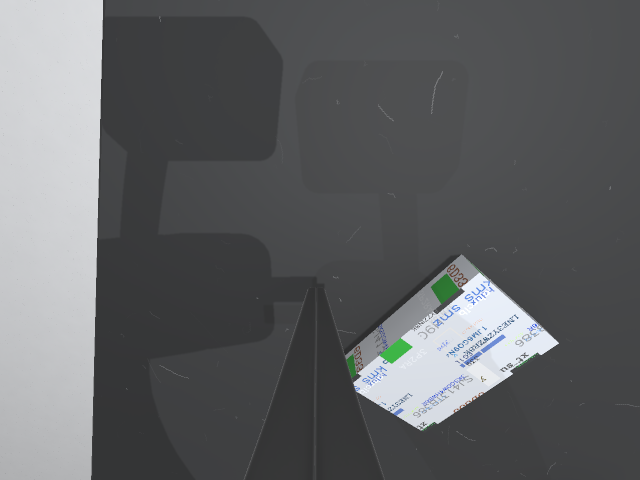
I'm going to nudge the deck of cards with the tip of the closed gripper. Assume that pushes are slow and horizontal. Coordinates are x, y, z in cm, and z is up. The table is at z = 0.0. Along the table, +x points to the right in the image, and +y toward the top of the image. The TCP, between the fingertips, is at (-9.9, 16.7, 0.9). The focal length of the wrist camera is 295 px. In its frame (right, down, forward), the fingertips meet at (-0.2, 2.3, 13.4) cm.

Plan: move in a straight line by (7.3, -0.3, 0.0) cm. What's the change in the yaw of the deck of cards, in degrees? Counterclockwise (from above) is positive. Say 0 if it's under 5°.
-21
